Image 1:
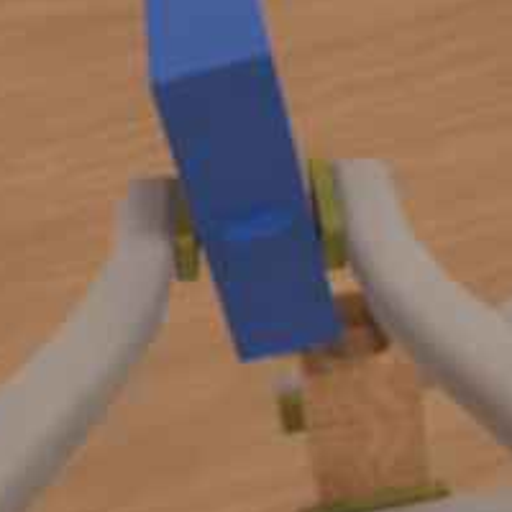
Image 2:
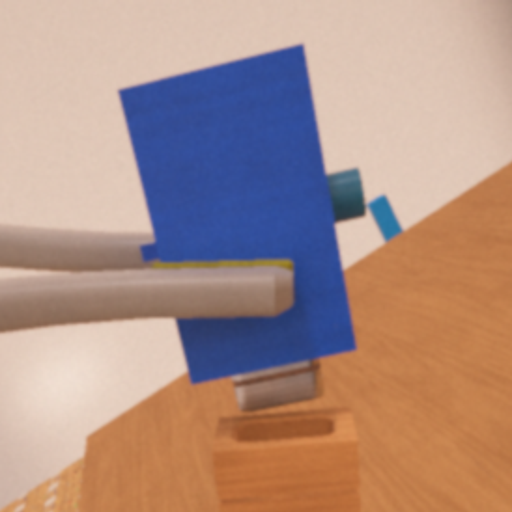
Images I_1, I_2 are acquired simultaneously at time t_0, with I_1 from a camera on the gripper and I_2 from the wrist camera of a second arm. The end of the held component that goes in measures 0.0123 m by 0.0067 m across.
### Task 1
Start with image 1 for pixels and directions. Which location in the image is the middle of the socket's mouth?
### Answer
(349, 322)
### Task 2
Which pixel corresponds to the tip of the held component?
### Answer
(288, 322)
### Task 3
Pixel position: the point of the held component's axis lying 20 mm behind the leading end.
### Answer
(251, 189)
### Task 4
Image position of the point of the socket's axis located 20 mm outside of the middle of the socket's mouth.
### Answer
(334, 176)
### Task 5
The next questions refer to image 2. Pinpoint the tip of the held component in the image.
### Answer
(282, 401)
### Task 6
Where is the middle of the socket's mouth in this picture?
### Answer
(284, 428)
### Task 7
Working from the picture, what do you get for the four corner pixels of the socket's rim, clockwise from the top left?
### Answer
(236, 422), (332, 414), (335, 434), (232, 442)
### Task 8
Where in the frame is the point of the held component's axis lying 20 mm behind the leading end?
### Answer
(252, 255)
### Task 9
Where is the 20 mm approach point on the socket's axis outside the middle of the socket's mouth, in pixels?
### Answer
(270, 275)
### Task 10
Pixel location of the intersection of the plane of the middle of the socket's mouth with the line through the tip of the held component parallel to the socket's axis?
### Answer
(283, 410)
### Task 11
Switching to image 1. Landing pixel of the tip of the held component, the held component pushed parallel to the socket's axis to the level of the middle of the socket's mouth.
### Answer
(289, 331)
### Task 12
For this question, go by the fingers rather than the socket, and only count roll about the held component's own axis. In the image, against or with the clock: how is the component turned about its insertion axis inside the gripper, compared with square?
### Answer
against the clock
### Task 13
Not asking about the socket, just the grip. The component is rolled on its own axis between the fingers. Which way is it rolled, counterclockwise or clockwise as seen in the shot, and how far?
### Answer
Counterclockwise, 4°
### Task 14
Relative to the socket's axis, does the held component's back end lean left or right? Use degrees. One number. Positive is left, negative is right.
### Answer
6
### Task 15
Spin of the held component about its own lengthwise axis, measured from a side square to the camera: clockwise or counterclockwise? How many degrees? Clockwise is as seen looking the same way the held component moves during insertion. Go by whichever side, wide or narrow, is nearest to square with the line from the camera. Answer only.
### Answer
3° clockwise
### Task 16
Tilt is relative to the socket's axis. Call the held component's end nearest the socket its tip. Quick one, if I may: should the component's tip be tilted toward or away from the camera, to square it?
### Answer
Toward
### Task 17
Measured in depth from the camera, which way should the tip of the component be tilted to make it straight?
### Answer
Toward the camera
